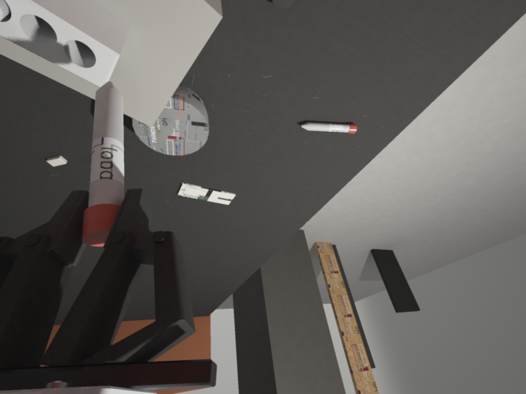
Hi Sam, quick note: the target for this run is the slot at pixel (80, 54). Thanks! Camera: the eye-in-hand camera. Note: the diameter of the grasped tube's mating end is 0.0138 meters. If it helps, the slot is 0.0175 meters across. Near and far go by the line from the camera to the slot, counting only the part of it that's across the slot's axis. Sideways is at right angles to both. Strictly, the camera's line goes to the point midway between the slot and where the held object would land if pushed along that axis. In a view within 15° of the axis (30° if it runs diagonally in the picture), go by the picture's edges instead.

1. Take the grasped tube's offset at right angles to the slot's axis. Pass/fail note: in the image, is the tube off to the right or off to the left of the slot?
Off to the right
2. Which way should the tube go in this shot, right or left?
It should go left.
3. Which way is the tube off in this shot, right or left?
It's off to the right.
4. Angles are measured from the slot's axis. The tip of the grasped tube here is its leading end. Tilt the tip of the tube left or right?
Right
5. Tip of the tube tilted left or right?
Left
